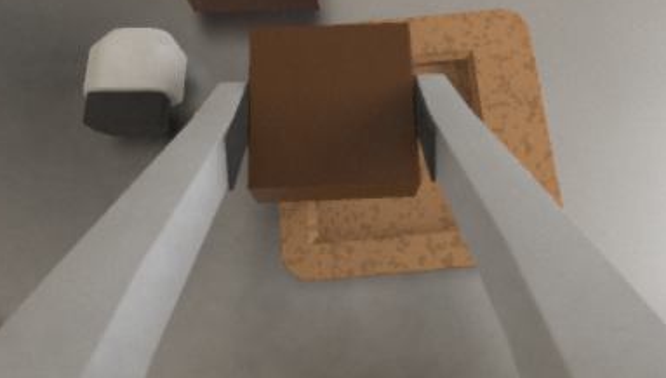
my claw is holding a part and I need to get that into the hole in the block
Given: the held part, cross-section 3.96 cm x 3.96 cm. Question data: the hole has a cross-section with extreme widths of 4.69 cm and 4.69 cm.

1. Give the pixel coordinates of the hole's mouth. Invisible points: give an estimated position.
[394, 142]
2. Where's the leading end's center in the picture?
[334, 123]
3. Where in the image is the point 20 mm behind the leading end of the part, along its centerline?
[331, 101]
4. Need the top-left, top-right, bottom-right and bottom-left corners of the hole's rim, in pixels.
[306, 71], [466, 56], [491, 220], [316, 236]
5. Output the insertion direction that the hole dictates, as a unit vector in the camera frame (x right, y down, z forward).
[0.05, 0.38, 0.92]
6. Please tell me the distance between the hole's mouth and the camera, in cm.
20.7 cm
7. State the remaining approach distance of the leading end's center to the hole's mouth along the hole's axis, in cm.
Unclear when looking along the axis: probably 0.00 to 1.90 cm. A side view would settle it.
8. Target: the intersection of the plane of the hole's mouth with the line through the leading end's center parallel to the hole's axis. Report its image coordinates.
[338, 137]
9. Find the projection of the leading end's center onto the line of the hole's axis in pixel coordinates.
[394, 128]
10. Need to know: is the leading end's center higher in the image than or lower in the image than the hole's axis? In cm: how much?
higher, 0.16 cm
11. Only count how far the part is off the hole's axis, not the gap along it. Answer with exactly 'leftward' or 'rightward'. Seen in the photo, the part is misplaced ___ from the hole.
leftward
